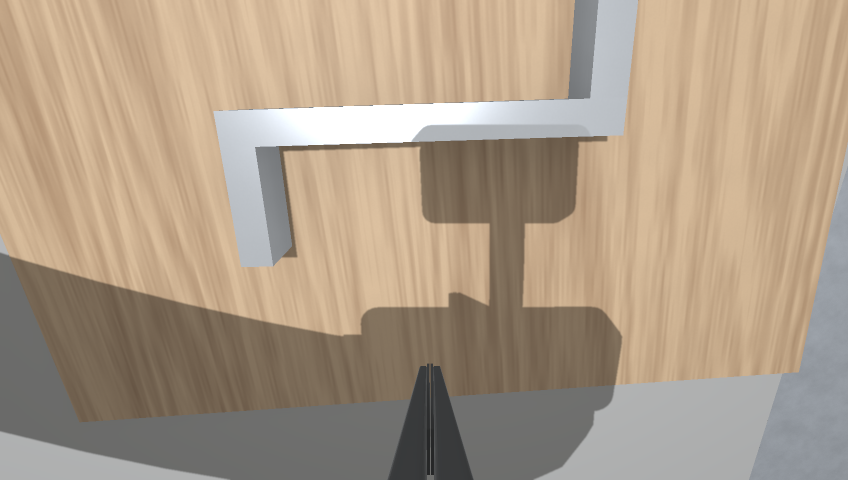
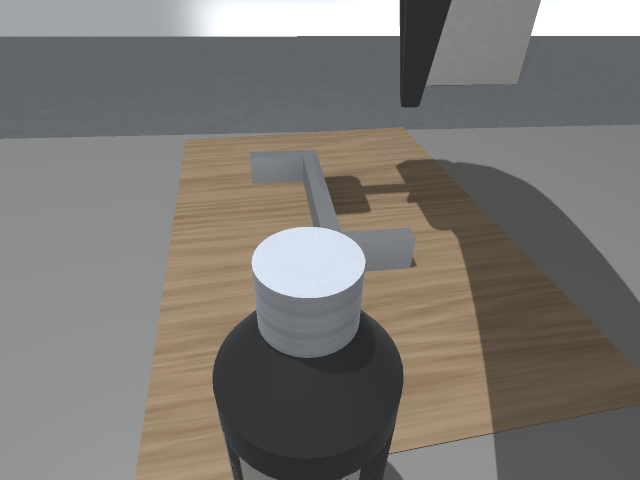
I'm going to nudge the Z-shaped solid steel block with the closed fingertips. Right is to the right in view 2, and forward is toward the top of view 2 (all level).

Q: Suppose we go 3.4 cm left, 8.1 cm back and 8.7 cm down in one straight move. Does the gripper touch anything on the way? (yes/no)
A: yes
